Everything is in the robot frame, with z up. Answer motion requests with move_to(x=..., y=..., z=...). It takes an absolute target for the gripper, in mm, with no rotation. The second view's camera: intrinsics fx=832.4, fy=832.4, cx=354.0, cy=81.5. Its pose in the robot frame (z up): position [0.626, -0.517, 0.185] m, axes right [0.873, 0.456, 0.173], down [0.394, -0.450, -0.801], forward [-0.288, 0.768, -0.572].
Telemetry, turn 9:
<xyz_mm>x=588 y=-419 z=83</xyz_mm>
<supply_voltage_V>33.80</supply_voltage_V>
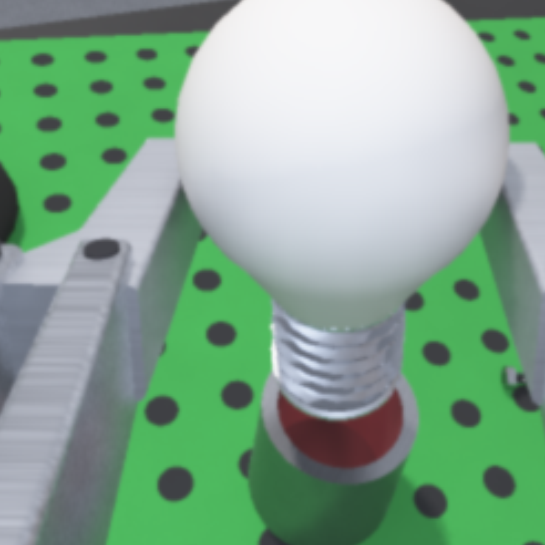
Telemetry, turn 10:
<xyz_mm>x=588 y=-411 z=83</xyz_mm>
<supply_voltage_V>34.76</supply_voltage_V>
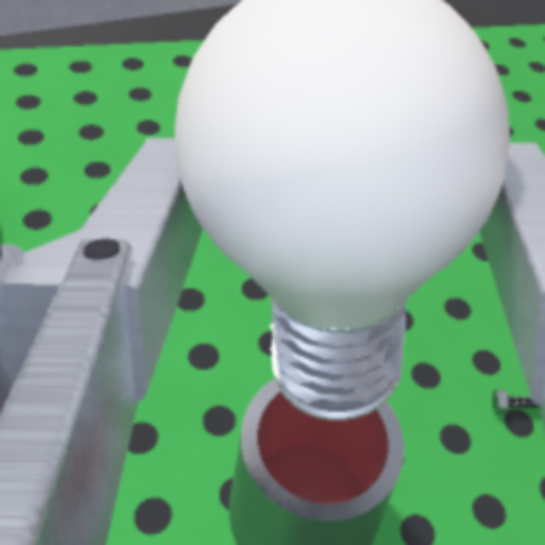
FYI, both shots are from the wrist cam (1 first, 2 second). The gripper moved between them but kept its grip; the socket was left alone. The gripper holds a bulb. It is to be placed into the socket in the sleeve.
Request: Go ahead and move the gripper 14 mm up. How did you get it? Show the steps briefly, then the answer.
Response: Now at x=588 y=-411 z=83
Move by x=0 y=0 z=14
x: 588 + 0 = 588
y: -411 + 0 = -411
z: 83 + 14 = 97
So: move_to(x=588, y=-411, z=97)
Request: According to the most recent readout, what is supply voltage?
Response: 34.76 V
